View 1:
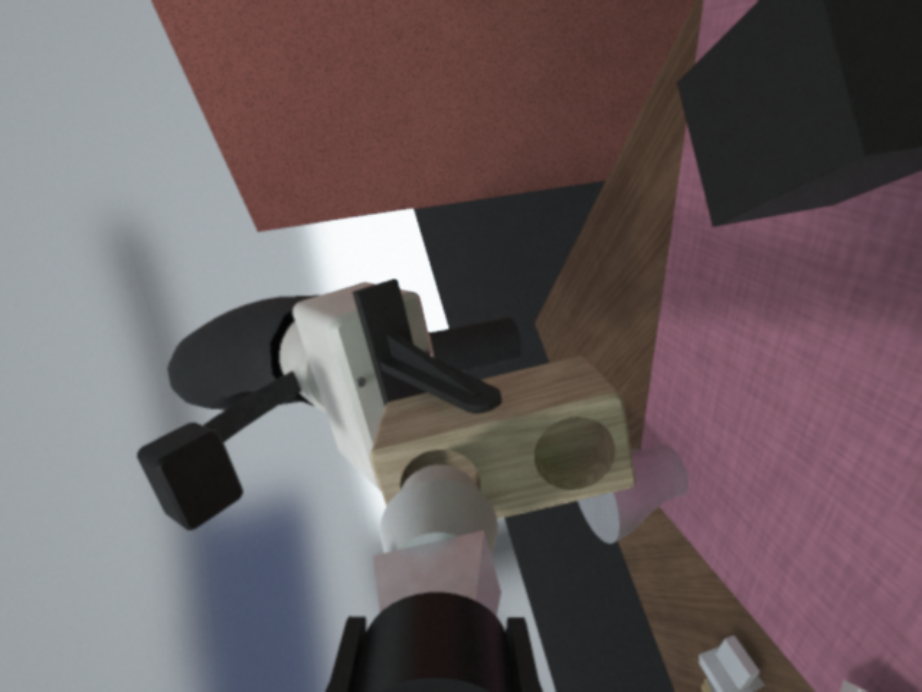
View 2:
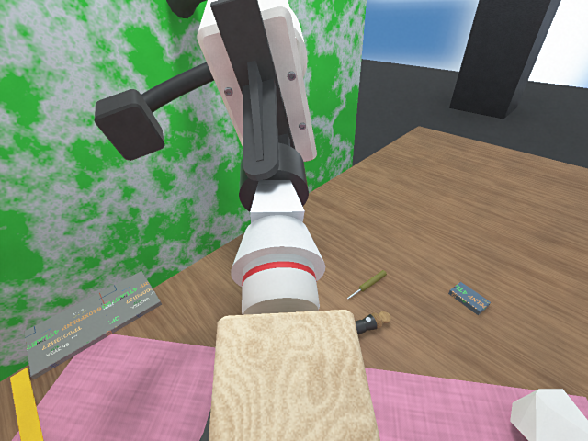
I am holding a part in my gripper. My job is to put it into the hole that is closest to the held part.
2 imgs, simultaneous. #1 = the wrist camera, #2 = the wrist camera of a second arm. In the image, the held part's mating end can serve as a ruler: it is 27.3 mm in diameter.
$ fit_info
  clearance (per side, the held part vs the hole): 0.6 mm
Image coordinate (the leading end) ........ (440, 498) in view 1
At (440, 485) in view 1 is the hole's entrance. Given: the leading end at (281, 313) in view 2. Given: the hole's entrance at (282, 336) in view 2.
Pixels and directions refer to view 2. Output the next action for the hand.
It's lined up and straight, so guide it straight in.
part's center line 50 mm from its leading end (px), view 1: (436, 626)
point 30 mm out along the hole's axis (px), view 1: (438, 544)
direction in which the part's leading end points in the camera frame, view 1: [-0.03, -0.28, 0.96]
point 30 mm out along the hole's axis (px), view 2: (277, 258)
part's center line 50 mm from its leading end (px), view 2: (274, 206)
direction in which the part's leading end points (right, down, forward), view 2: [0.08, 0.78, -0.63]
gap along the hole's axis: 7.7 mm
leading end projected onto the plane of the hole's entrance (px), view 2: (282, 336)
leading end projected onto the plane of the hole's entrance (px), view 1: (440, 485)
